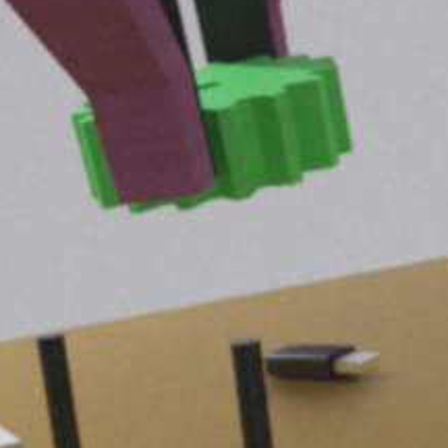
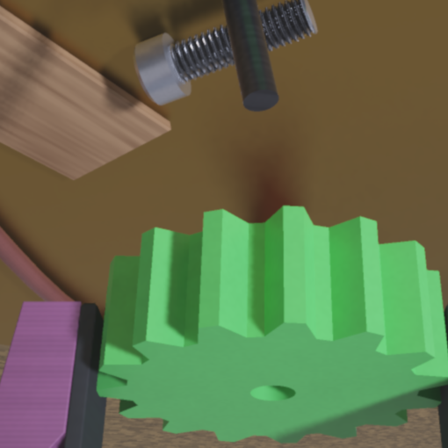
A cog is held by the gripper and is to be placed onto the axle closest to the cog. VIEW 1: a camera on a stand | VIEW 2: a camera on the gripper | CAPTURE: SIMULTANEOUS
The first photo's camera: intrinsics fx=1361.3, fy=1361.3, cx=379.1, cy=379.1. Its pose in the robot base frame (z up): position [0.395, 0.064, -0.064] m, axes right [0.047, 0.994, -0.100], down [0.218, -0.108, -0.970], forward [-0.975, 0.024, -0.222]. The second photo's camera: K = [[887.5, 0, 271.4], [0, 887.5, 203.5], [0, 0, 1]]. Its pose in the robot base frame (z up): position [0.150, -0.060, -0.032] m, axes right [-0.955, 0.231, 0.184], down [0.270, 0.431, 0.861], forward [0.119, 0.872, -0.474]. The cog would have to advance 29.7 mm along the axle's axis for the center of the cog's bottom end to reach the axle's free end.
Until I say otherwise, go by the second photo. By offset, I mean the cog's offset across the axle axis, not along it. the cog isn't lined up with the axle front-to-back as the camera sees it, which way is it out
back, away from the camera
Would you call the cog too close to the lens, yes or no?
No
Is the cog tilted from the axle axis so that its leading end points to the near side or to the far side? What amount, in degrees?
3° to the far side
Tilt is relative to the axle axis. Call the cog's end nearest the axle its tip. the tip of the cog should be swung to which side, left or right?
left
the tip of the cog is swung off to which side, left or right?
right
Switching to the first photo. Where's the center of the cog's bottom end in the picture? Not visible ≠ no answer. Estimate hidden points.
(223, 170)
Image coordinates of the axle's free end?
(245, 341)
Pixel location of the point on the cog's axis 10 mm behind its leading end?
(210, 111)
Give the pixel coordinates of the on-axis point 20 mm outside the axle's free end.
(230, 226)
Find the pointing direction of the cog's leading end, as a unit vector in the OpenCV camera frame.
[0.17, 0.91, 0.39]
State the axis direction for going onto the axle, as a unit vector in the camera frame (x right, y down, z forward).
[0.10, 0.97, 0.22]
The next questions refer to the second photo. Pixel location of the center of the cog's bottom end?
(273, 290)
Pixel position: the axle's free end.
(261, 100)
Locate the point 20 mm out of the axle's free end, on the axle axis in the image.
(287, 218)
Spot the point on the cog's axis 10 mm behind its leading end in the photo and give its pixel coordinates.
(273, 362)
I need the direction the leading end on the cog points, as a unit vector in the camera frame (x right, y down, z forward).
[0.00, -0.86, 0.52]
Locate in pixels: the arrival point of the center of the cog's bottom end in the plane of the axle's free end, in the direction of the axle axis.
(236, 109)
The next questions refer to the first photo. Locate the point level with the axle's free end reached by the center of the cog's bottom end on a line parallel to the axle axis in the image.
(245, 345)
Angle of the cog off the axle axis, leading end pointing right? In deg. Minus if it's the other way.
5
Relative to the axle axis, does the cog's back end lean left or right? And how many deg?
5° left
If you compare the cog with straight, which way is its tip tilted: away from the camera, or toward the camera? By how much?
Away from the camera, 9 degrees
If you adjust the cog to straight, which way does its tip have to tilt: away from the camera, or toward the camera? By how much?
Toward the camera, 9 degrees
